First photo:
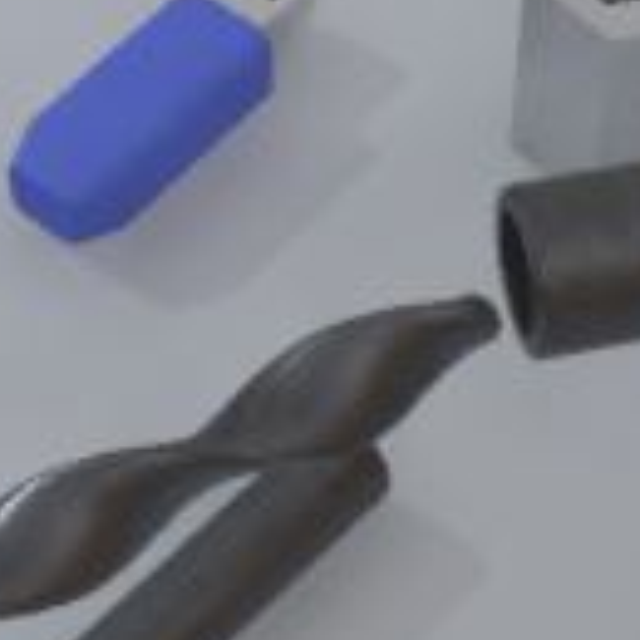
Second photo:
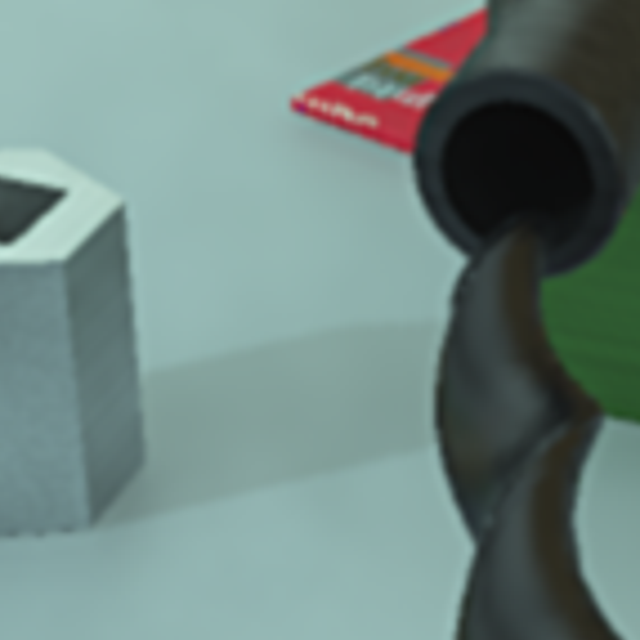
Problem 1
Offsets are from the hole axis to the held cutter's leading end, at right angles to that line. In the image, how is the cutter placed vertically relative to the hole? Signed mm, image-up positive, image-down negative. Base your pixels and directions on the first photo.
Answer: -3.2 mm
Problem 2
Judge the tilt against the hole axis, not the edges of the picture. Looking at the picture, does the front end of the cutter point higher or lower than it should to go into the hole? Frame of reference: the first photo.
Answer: higher
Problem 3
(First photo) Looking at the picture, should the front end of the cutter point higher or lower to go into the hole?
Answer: lower
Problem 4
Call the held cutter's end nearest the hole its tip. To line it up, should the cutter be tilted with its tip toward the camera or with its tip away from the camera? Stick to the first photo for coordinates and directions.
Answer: Tilt it 11° with its tip toward the camera.
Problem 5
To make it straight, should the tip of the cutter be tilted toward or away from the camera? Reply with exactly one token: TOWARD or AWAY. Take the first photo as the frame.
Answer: TOWARD
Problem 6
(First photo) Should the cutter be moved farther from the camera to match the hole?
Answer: No
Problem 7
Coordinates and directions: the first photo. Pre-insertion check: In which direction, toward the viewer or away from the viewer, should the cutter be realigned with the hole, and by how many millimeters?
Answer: Toward the viewer, 4.3 mm
